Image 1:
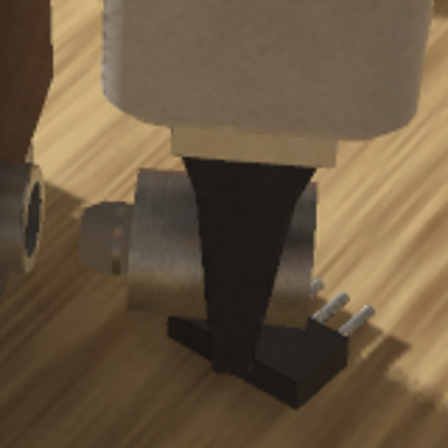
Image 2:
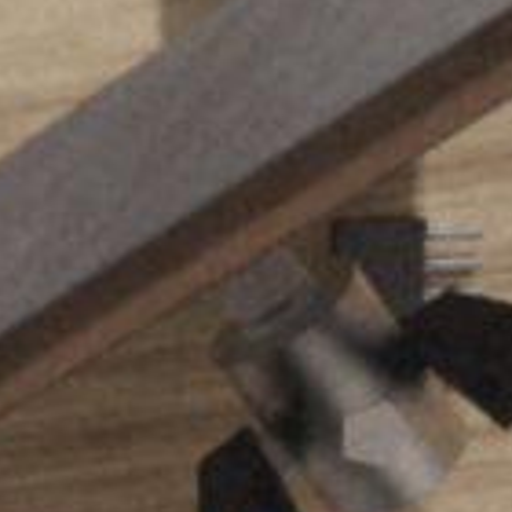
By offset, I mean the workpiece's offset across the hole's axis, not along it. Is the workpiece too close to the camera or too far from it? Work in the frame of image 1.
Too far
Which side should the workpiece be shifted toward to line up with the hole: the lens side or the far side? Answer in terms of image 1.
the lens side
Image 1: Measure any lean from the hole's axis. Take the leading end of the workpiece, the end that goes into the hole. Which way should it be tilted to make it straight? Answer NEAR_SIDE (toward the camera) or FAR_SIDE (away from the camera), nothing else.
FAR_SIDE
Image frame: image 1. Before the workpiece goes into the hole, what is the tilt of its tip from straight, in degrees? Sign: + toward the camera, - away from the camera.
+5°
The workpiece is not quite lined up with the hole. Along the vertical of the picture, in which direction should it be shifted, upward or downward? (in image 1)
Upward
